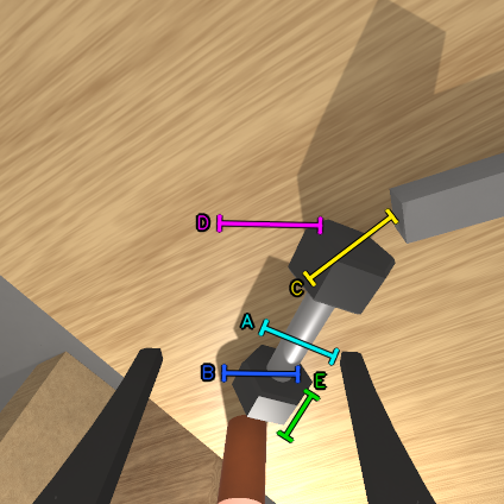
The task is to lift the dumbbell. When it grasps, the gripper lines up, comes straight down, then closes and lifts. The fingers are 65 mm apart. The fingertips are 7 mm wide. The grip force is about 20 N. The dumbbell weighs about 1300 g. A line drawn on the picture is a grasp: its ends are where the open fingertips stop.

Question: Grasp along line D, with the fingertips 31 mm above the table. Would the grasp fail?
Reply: Yes
